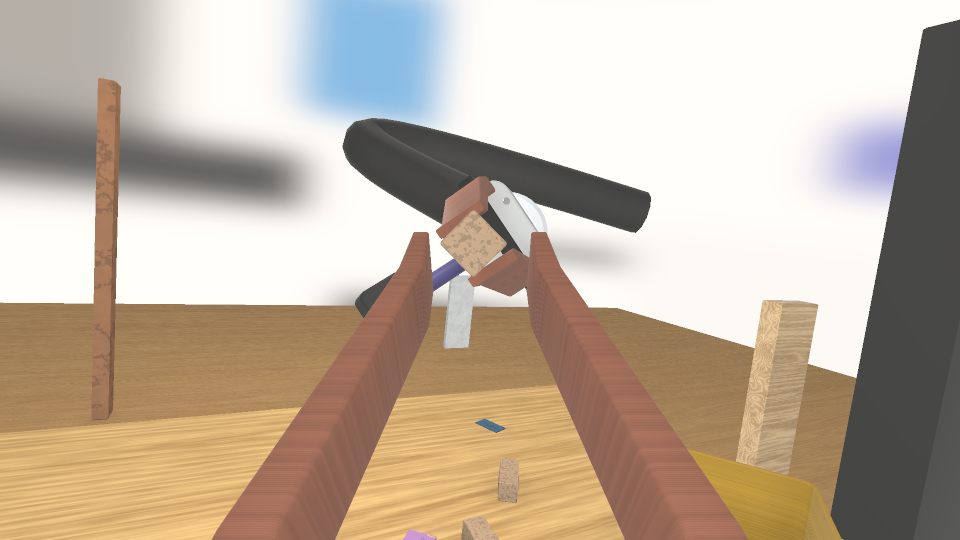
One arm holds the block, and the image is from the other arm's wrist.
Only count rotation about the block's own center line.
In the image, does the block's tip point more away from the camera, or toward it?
Toward

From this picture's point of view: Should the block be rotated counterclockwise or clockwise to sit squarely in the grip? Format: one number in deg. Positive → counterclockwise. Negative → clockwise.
-11

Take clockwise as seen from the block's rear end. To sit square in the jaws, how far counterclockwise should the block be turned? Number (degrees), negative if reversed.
11
